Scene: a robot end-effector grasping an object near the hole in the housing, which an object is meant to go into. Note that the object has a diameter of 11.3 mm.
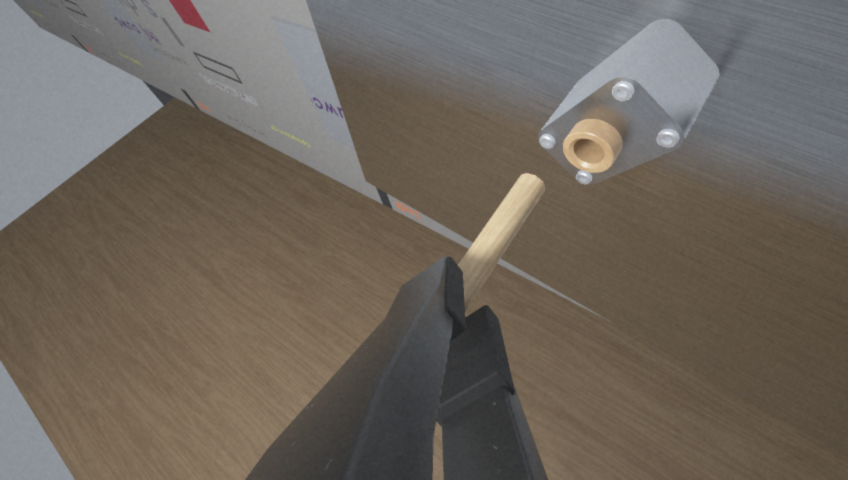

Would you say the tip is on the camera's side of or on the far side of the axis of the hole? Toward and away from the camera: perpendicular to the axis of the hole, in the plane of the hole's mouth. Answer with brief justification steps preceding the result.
Tip at (532, 182), hole at (587, 153)
Gap along the axis ≈ 17.2 mm
Pushed straight in, it lands at (553, 154)
Its miss has a component of 18.2 px away from the camera
Scale that way ≈ 1.76 px/mm
Offset = 18.2 / 1.76 = 10.3 mm
Answer: Far side

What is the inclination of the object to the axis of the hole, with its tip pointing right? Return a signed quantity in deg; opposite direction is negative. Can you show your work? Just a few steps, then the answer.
Tip at (532, 182)
50 mm back along its center line: (466, 281)
If it were straight, that would be at (463, 278)
The difference has a component of 3.1 px right
At about 2.84 px/mm, that's 3.1 / 2.84 = 1.1 mm
Its rear end leans asin(1.1 / 50) = 1° that way, so its tip points left
Answer: -1
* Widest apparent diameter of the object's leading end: 25 px
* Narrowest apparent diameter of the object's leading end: 15 px
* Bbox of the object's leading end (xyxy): [521, 173, 544, 191]
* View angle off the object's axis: 55°
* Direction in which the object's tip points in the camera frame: [0.57, -0.75, 0.35]
